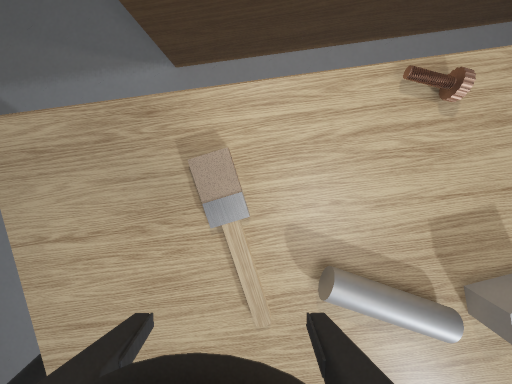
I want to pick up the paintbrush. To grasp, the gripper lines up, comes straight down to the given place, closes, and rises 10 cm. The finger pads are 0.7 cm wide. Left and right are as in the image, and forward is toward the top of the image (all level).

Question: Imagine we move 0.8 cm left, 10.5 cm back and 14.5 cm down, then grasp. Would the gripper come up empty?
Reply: Yes.
